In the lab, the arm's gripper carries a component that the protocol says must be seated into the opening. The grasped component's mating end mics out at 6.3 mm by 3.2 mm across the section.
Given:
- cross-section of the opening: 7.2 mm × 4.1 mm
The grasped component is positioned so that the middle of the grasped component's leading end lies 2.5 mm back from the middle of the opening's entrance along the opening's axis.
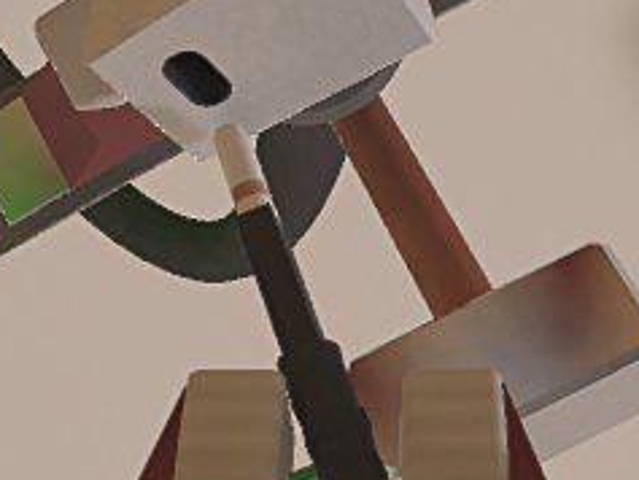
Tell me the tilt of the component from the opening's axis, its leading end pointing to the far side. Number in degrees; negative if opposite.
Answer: -9

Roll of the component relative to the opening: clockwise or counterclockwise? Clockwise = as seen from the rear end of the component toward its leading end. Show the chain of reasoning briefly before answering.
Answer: Across its leading end, its midline runs from (218, 144) to (244, 133)
Matched to the opening, that would run from (220, 146) to (242, 131)
So it's rolled about 19° clockwise
Answer: clockwise

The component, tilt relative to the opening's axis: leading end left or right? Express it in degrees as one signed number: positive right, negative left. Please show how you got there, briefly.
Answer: Leading end at (231, 138)
30 mm back along its center line: (332, 421)
If it were straight, that would be at (247, 415)
The difference has a component of 88.2 px right
At about 12.29 px/mm, that's 88.2 / 12.29 = 7.2 mm
Its rear end leans asin(7.2 / 30) = 14° that way, so its leading end points left
Answer: -14

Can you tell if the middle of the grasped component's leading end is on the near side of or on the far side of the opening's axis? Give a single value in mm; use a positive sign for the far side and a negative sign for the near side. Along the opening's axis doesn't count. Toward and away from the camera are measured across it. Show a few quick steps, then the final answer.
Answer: Leading end at (231, 138), opening at (197, 79)
Gap along the axis ≈ 2.5 mm
Pushed straight in, it lands at (230, 121)
Its miss has a component of 42.9 px to the far side
Scale that way ≈ 7.48 px/mm
Offset = 42.9 / 7.48 = 5.7 mm
Answer: 5.7

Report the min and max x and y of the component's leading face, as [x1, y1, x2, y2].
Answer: [213, 122, 248, 154]

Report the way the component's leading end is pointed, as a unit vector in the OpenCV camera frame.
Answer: [-0.34, -0.86, 0.38]

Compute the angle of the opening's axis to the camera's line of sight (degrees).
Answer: 41°

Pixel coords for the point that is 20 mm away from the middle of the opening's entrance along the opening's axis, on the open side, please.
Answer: (199, 245)
